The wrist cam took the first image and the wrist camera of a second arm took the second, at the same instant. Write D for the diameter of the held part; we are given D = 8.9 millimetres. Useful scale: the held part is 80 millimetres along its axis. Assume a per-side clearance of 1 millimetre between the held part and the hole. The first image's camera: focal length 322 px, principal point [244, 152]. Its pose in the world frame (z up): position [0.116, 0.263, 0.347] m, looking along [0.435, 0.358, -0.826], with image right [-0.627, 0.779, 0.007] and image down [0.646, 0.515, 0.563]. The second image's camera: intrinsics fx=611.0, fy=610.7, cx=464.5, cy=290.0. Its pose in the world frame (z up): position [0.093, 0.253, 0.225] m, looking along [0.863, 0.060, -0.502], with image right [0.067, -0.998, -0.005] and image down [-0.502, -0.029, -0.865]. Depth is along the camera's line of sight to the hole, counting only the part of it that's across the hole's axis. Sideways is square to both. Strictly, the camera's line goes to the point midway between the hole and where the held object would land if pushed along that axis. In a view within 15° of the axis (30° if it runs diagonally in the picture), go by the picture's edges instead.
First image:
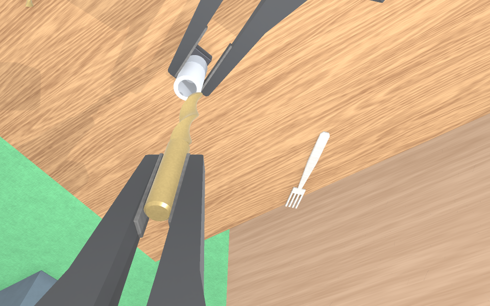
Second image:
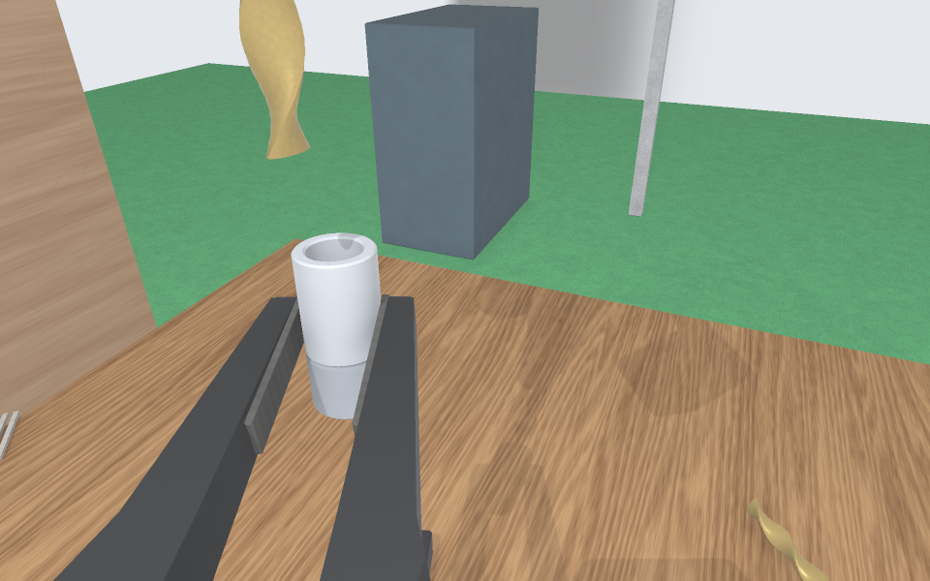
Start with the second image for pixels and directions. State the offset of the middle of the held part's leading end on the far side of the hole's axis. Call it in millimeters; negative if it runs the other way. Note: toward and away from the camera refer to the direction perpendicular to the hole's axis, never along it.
-7.6

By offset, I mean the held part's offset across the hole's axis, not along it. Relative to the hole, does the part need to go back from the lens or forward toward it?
Back from the lens, 7.6 mm.

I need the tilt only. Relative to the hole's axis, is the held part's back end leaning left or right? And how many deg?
0 degrees
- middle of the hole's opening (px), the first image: [187, 88]
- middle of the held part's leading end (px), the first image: [194, 96]
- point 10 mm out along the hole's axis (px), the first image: [184, 96]
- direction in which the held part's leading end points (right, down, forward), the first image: [0.02, -0.59, 0.81]
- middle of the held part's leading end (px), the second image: [288, 152]
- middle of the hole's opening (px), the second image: [334, 248]
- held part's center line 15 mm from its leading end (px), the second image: [274, 50]
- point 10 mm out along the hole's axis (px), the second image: [328, 196]
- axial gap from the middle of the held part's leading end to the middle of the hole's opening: 20.4 mm
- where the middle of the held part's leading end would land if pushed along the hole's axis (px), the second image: [305, 268]
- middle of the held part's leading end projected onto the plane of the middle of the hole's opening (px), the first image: [200, 80]
